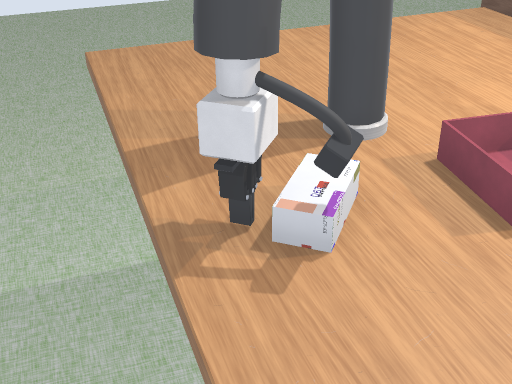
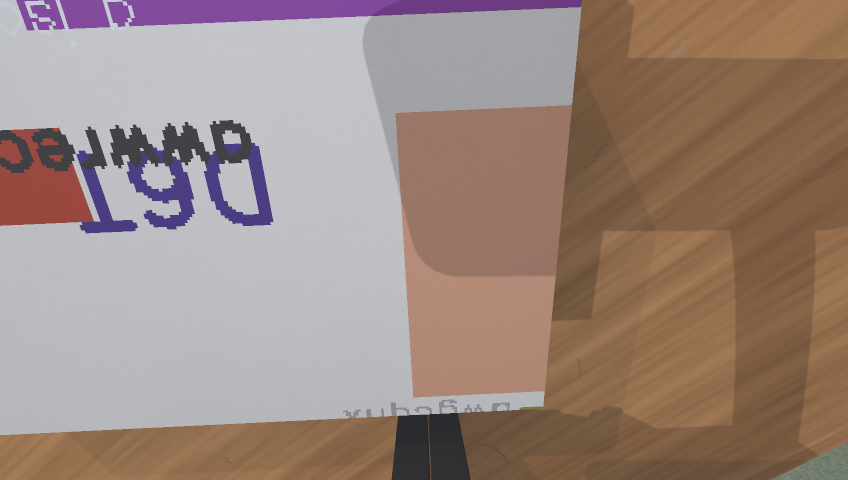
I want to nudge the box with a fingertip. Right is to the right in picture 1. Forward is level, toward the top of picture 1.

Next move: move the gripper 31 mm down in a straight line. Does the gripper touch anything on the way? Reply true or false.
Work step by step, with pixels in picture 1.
Path of the gripper's tip: [242, 221] to [242, 245]
Height above the table: 7 mm to -24 mm
After 7 mm, a finger hits the table at [232, 224].
Answer: true
